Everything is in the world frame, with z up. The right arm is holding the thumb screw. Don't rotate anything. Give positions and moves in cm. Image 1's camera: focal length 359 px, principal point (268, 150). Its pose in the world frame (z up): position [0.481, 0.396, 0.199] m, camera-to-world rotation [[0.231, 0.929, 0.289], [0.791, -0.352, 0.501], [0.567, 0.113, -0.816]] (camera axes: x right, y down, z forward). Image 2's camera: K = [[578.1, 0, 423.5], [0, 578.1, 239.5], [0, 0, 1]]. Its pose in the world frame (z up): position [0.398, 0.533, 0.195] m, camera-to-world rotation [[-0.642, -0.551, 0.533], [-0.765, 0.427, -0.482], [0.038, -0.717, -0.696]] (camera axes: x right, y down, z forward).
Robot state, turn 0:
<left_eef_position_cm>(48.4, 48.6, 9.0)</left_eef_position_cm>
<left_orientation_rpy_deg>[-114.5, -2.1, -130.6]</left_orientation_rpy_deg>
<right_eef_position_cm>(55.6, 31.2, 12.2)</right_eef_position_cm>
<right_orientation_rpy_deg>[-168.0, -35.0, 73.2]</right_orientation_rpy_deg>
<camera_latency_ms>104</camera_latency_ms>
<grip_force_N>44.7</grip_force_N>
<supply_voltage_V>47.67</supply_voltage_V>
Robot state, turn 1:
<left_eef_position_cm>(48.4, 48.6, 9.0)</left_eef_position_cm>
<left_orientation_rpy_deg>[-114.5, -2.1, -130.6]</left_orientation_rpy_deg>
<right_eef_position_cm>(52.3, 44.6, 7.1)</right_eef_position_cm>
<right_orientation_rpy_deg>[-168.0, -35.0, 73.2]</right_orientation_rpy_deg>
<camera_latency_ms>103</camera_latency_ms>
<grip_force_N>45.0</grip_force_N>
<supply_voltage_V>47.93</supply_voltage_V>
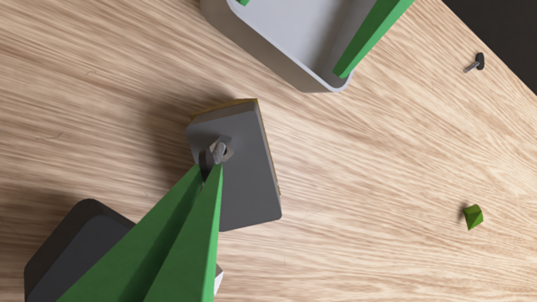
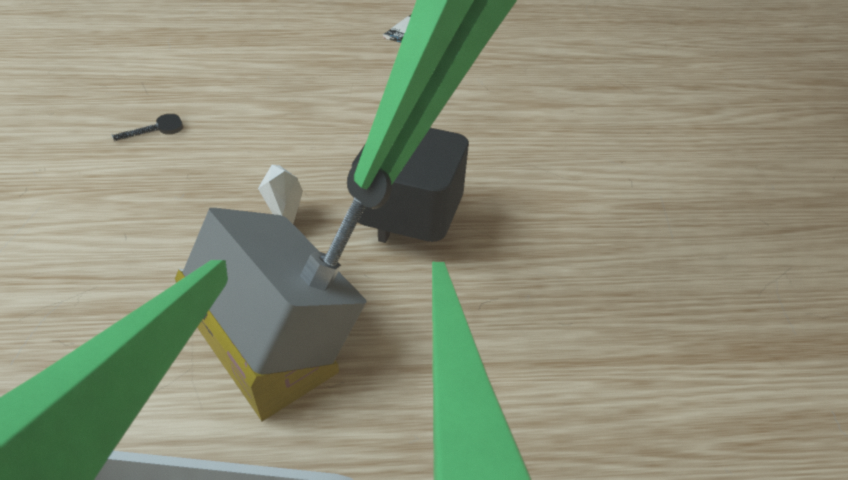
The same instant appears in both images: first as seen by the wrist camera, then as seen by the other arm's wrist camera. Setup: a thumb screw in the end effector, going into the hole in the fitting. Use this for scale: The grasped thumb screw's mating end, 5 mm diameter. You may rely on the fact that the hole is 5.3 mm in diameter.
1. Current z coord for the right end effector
7.1 cm
